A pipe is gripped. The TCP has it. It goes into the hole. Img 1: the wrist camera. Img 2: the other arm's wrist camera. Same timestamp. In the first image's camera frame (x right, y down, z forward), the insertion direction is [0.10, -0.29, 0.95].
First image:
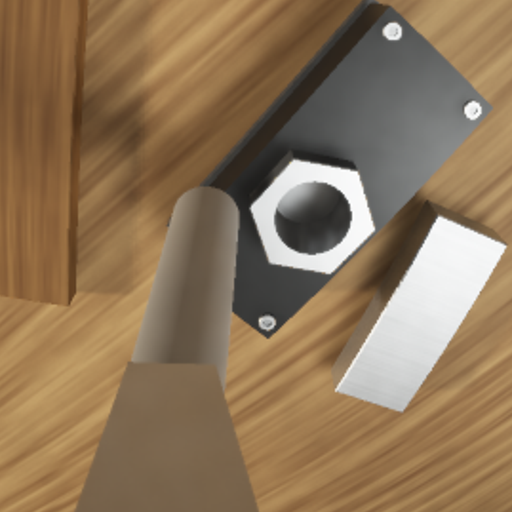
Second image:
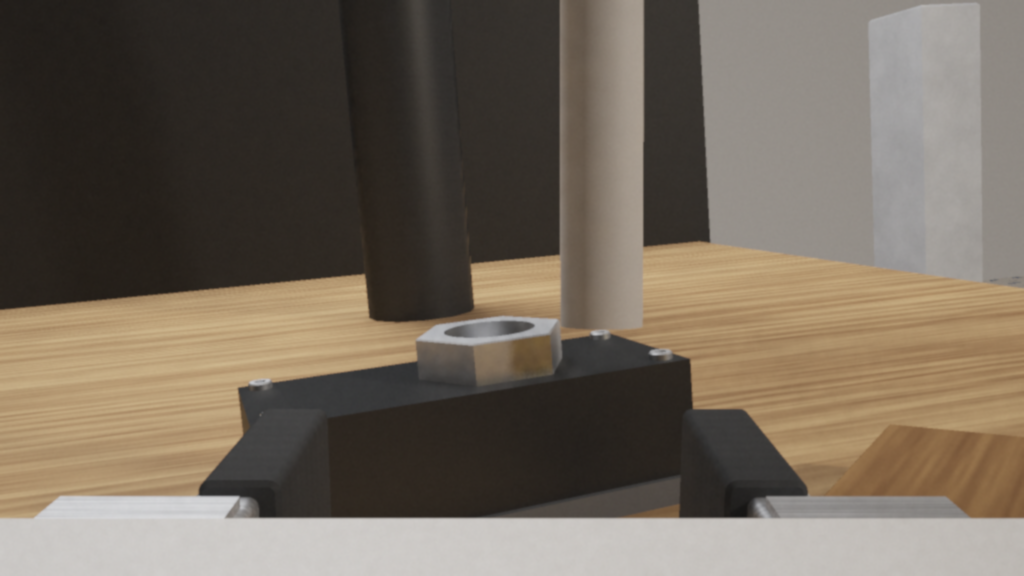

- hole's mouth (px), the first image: [313, 218]
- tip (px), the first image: [206, 216]
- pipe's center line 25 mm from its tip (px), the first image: [198, 259]
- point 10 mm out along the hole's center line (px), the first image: [316, 231]
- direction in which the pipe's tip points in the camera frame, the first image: [0.12, -0.40, 0.91]
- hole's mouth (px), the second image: [489, 328]
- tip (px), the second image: [601, 326]
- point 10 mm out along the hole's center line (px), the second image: [486, 291]
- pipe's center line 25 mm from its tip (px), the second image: [601, 223]
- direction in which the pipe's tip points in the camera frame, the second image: [0.00, 1.00, 0.04]
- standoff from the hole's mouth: 1.5 mm
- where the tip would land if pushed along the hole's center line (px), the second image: [601, 332]
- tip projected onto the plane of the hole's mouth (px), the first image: [206, 214]
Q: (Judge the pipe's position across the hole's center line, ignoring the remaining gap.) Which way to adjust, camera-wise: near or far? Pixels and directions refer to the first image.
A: Far.
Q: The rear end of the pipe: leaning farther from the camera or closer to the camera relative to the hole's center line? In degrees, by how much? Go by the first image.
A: 6 degrees farther
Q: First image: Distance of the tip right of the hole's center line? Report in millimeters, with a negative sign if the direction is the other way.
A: -32.4
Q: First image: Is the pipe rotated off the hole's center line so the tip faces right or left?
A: right
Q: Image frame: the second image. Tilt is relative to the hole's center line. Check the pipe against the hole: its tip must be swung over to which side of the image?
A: Right
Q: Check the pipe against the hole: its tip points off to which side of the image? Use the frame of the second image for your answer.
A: Left
